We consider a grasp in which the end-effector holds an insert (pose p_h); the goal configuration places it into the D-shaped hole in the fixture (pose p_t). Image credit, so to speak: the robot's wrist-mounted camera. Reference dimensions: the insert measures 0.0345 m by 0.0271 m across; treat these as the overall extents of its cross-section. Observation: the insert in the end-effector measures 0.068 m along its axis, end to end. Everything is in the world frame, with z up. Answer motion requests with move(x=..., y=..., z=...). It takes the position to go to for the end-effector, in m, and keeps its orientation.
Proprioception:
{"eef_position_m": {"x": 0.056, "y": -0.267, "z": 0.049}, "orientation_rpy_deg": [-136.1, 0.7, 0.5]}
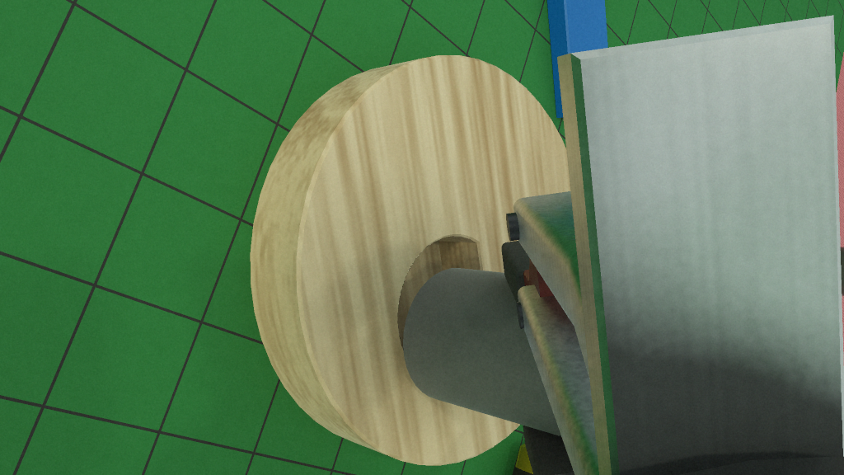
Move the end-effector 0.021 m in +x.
move(x=0.077, y=-0.267, z=0.049)
